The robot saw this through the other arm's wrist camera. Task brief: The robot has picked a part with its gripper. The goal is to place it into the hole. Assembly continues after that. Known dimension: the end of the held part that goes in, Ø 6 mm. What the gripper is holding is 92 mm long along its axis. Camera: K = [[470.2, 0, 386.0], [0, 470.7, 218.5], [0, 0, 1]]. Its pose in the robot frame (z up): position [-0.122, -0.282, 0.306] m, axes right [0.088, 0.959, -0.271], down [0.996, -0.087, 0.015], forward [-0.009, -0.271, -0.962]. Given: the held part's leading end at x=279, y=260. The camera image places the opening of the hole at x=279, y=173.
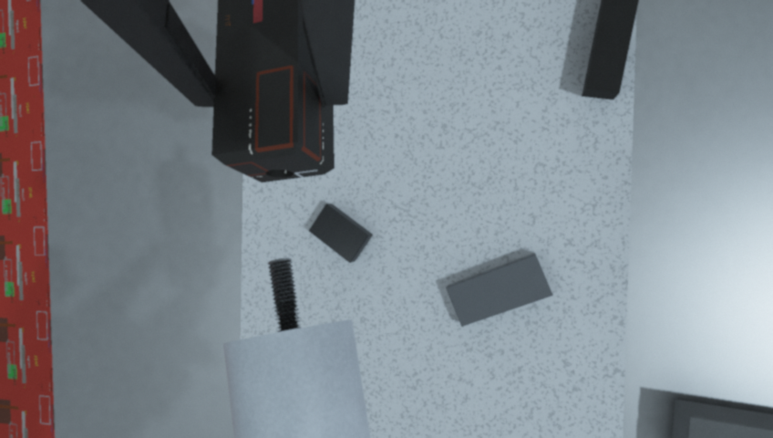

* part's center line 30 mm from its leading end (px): x=297, y=387
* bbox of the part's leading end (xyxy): [267, 257, 291, 263]
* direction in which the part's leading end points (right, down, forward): [-0.18, -0.96, 0.21]
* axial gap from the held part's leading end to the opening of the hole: 23 mm
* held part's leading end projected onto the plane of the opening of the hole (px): x=280, y=170
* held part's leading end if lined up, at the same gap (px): x=278, y=261
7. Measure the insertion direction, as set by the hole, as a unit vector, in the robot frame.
[-0.98, -0.01, -0.20]
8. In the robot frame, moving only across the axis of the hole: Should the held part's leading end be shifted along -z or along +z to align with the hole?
-z
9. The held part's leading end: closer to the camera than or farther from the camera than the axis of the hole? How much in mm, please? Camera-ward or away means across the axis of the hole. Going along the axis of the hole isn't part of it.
closer, 3 mm
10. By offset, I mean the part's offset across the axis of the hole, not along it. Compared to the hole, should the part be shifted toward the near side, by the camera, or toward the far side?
Toward the far side, 3 mm.
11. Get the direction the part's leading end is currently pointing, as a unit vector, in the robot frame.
[-0.97, -0.15, -0.17]
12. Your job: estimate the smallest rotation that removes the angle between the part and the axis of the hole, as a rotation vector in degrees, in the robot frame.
[2, -2, -8]
